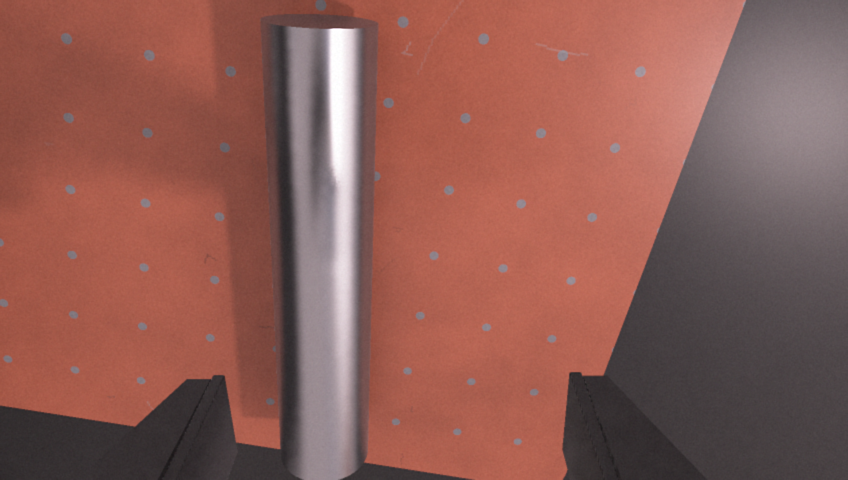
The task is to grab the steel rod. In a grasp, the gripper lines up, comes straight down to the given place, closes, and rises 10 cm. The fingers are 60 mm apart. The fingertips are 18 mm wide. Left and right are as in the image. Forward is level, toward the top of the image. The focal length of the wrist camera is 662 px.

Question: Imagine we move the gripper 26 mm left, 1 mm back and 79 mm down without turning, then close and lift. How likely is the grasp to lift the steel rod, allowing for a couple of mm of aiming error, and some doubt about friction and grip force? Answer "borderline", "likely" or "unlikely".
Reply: likely

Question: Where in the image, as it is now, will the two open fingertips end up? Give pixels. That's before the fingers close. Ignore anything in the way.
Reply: (215, 238) and (422, 235)

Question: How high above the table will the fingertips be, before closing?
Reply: 3 mm
